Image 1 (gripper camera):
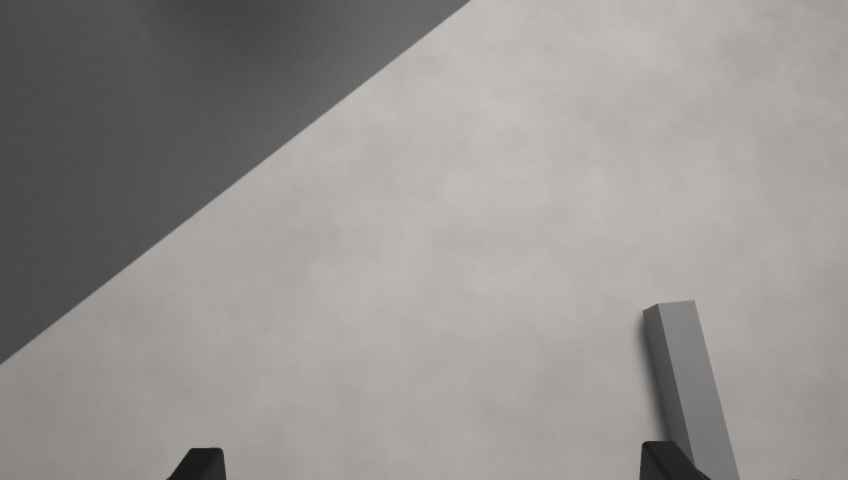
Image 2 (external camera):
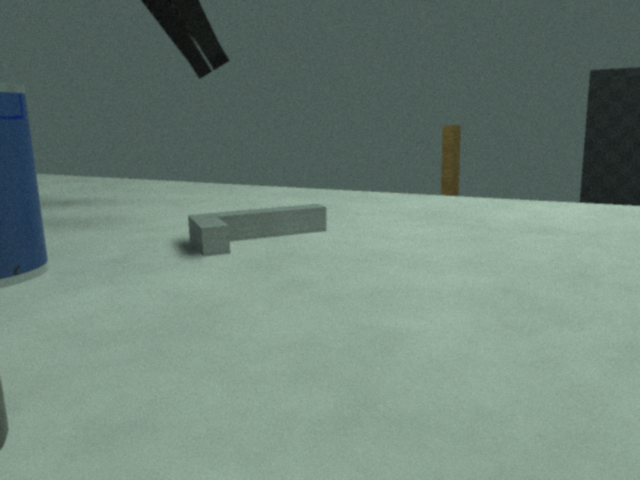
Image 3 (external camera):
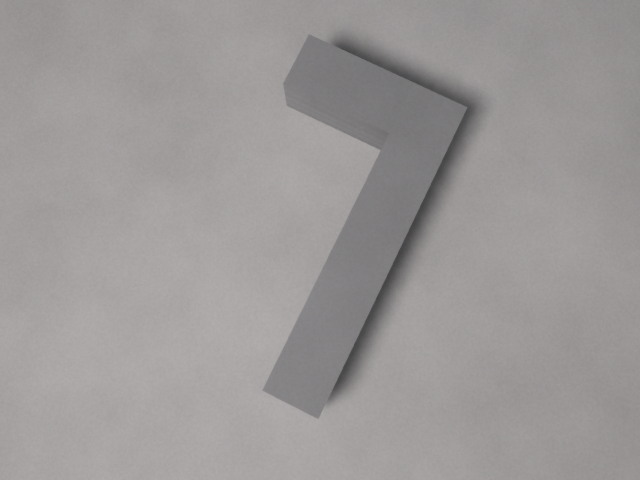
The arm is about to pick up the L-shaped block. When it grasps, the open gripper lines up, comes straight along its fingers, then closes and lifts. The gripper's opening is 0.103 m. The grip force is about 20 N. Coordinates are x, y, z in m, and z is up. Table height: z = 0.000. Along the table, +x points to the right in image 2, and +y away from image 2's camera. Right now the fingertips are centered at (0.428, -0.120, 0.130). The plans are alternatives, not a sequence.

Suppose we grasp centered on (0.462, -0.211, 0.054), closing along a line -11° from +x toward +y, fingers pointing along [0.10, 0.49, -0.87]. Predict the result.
The fingers miss it, and close on air.

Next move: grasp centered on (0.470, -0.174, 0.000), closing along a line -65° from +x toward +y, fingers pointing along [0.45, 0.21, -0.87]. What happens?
A finger hits the L-shaped block on the way in.

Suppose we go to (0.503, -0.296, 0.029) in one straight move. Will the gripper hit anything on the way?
No.

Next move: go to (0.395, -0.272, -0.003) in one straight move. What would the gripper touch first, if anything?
The can

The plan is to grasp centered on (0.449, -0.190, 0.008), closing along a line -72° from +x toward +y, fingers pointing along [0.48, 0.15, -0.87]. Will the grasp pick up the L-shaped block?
No.

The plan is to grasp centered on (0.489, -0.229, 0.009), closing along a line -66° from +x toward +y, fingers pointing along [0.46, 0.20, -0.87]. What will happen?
It's held firmly, and lifts cleanly.

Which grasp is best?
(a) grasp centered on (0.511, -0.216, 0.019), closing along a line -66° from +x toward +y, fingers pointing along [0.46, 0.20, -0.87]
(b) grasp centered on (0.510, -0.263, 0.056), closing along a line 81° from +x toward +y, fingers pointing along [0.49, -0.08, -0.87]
(a)
